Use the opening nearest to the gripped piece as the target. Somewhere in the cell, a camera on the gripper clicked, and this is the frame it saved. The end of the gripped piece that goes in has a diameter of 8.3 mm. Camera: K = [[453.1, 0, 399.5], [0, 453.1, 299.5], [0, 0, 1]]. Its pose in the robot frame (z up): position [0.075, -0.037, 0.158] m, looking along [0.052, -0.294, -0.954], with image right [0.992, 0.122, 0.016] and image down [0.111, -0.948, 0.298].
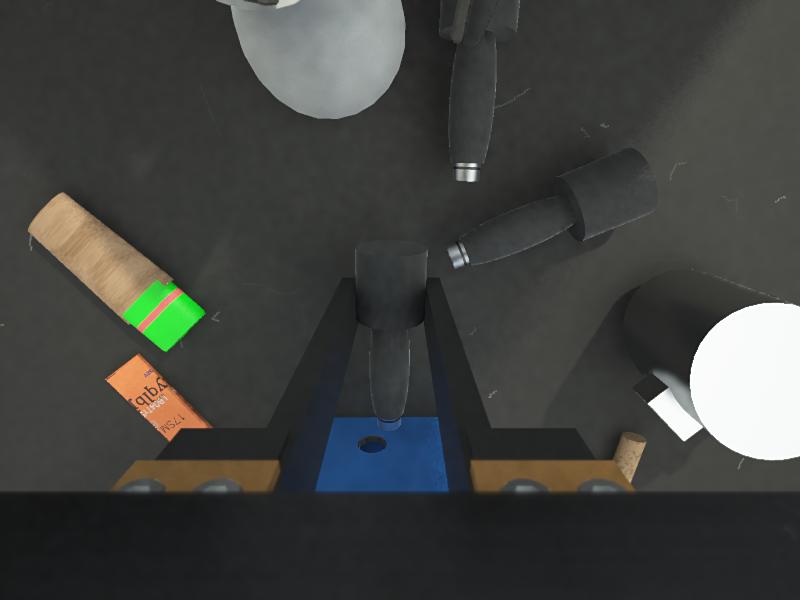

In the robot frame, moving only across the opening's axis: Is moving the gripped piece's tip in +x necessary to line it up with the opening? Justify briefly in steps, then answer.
Move right ≈ -5.9 mm, along [0.99, 0.12, -0.03]
Move away from the camera ≈ -0.4 mm, along [-0.03, 0.00, -1.00]
x: -5.9 × 0.99 + -0.4 × -0.03 = -5.8 mm
Final answer: No

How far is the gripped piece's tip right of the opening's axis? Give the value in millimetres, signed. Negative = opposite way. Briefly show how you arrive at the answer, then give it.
Tip at [388, 424], opening at [372, 444]
Gap along the axis ≈ 7.6 mm
Pushed straight in, it lands at [388, 443]
Its miss has a component of 16.6 px right
Scale that way ≈ 2.82 px/mm
Offset = 16.6 / 2.82 = 5.9 mm
Final answer: 5.9

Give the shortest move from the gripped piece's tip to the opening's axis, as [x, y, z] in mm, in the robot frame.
[-5.8, -0.7, 0.6]

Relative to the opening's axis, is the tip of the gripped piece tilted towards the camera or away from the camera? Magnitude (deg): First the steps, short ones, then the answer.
If it were straight, the gripped piece would be seen about 57° from end-on
It's seen about 55° from end-on
Its back end leans 57 - 55 = 2° towards the camera, so its tip points away from the camera
Final answer: Away, 2 degrees

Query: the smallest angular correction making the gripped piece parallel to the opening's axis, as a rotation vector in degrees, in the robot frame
[-2, 0, 1]

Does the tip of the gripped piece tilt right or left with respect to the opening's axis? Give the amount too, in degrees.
Left, 1 degree

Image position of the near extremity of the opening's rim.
[372, 452]

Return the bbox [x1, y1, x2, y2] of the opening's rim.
[358, 436, 385, 452]

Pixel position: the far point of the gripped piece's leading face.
[388, 417]

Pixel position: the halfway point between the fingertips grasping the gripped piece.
[391, 300]

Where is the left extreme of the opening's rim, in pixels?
[358, 444]

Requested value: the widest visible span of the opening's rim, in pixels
27 px

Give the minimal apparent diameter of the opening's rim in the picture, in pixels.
16 px

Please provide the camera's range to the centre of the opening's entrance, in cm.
16.9 cm
